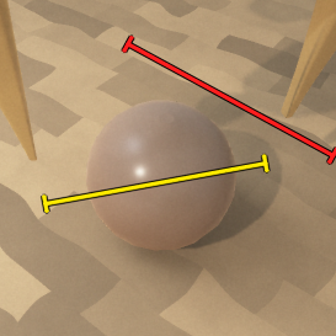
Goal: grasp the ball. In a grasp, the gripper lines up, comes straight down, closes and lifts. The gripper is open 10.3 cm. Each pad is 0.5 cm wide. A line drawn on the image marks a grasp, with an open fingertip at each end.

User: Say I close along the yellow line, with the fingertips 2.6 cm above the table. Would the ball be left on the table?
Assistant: No.
